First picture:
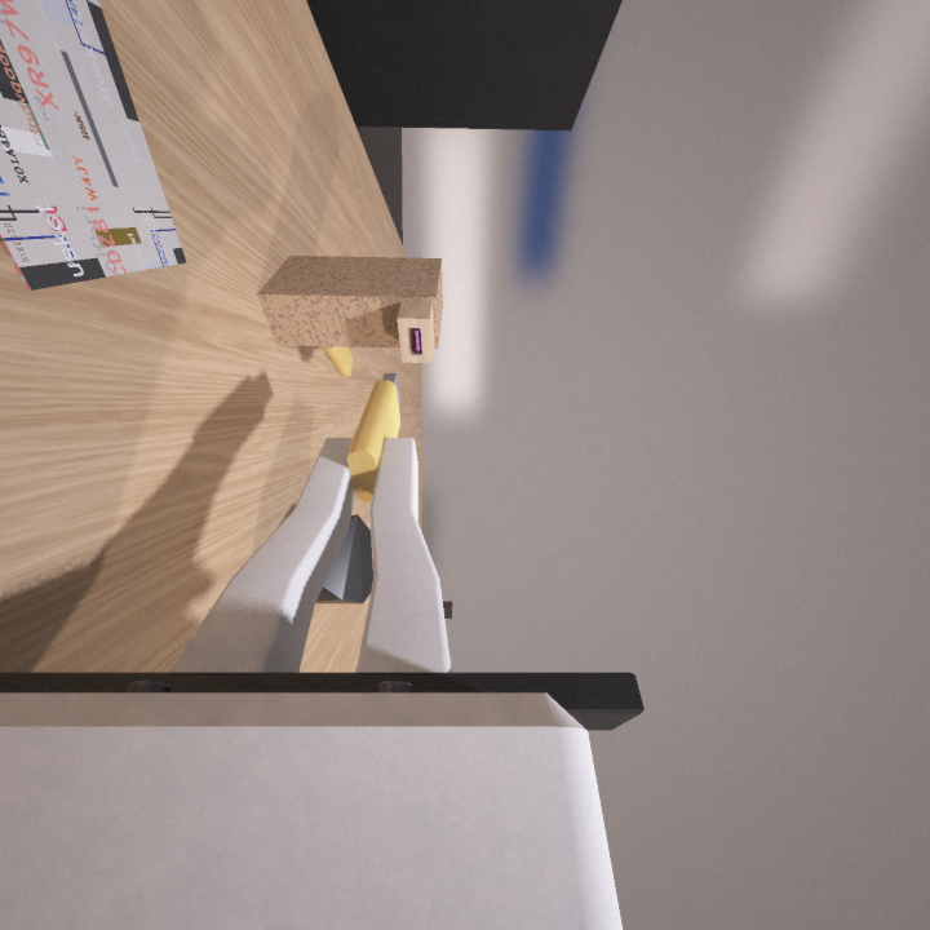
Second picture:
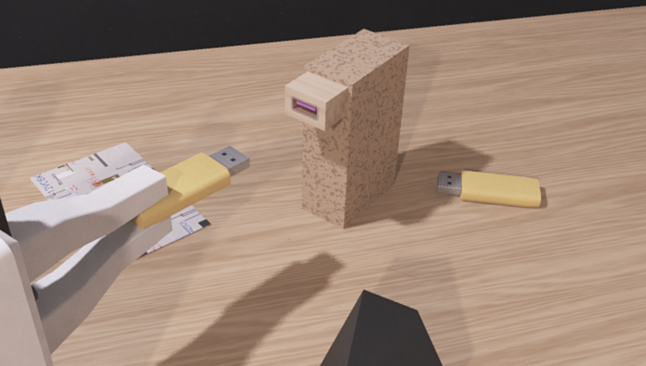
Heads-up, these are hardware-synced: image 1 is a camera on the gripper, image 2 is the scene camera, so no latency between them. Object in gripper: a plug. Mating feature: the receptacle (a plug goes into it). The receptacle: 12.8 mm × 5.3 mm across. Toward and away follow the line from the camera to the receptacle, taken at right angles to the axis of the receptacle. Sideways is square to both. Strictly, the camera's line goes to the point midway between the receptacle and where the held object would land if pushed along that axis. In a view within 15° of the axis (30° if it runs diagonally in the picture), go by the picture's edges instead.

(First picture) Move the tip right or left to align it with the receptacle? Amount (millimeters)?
5.1 mm right
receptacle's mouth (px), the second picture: [304, 108]
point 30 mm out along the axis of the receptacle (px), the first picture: [408, 382]
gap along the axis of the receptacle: 37.6 mm
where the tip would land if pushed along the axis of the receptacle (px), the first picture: [404, 335]
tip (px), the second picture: [240, 156]
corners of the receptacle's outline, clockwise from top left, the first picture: [408, 327], [420, 328], [422, 354], [410, 354]

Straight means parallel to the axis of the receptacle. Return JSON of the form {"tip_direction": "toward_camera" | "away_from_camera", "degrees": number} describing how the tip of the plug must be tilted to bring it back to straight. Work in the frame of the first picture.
{"tip_direction": "toward_camera", "degrees": 8}

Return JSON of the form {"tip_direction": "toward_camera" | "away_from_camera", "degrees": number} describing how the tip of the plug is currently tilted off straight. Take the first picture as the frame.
{"tip_direction": "away_from_camera", "degrees": 8}
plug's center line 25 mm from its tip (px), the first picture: [381, 425]
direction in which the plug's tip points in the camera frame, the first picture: [0.00, -0.63, 0.78]
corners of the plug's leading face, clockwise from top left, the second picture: [230, 144], [250, 157], [250, 167], [230, 154]

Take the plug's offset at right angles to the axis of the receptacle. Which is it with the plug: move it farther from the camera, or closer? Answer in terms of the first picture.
Move it farther from the camera, 1.4 mm.

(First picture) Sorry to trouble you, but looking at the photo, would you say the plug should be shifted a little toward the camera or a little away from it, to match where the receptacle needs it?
away
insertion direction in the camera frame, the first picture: [0.01, -0.74, 0.67]
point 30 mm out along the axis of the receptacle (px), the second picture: [258, 140]
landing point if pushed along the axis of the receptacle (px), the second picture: [299, 115]

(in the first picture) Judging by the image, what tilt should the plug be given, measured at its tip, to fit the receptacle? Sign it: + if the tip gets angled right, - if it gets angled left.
-2°

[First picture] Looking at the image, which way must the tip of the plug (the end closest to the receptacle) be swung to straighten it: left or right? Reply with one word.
left
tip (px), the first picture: [392, 388]
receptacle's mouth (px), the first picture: [415, 341]

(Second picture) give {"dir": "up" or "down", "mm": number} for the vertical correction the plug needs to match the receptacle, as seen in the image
{"dir": "up", "mm": 1.2}

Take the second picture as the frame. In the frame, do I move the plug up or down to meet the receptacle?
up
